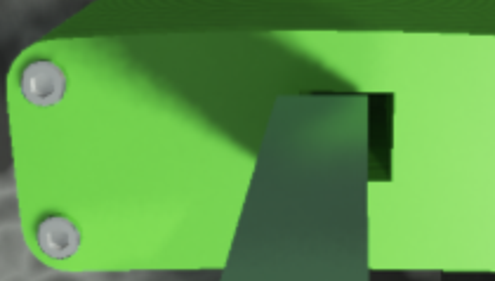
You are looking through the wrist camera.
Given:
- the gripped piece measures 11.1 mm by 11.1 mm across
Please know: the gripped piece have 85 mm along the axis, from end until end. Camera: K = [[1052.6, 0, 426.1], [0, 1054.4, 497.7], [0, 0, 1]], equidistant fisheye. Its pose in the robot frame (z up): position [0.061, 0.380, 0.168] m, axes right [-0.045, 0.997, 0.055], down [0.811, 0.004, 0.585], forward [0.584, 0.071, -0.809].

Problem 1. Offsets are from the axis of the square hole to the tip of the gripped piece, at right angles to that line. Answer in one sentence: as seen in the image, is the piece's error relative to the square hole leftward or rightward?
Its error is leftward.
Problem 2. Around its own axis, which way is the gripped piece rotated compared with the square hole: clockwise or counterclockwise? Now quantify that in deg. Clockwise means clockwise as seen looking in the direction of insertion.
0 degrees
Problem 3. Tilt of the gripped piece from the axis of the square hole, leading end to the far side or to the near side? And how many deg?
0 degrees
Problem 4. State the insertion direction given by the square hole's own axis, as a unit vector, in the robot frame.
[0.00, 0.00, -1.00]
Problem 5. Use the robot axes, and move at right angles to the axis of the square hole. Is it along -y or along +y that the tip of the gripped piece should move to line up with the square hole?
+y
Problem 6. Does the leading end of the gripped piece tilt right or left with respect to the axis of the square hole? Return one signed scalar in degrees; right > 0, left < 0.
0
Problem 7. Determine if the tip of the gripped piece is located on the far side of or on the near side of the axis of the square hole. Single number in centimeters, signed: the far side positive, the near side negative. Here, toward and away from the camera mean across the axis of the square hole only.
-0.01
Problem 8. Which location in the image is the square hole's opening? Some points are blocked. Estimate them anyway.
(346, 136)
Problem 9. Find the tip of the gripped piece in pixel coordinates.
(321, 136)
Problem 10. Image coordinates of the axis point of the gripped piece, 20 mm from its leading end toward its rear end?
(315, 187)
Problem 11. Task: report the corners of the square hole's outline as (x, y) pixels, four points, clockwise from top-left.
(298, 91), (395, 92), (391, 181), (298, 180)
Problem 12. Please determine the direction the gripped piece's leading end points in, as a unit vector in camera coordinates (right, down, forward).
[-0.05, -0.59, 0.81]
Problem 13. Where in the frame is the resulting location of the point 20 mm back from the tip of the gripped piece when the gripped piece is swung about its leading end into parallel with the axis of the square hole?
(315, 187)
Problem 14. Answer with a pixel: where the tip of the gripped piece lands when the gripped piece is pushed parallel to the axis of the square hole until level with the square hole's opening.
(322, 134)
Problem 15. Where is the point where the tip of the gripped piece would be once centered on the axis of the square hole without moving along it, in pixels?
(345, 139)
